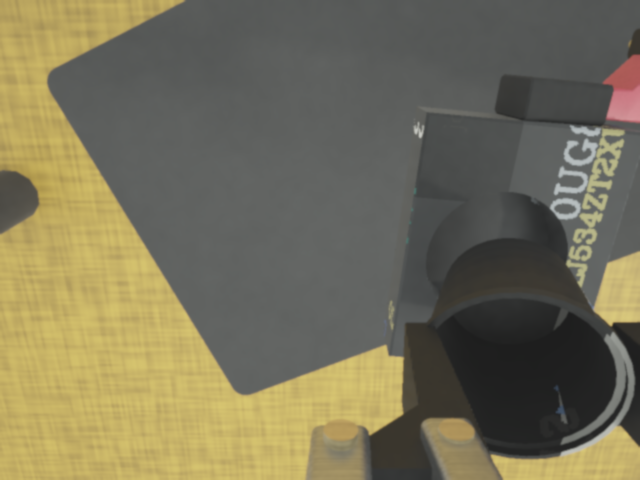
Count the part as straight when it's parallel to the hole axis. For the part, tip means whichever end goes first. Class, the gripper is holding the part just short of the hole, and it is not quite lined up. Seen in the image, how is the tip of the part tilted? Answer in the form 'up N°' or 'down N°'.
up 6.7°

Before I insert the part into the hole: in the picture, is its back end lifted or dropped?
Dropped

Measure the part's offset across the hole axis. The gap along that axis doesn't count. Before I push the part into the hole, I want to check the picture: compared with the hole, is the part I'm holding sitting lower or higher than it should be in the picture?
lower

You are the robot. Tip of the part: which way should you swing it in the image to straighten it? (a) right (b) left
b
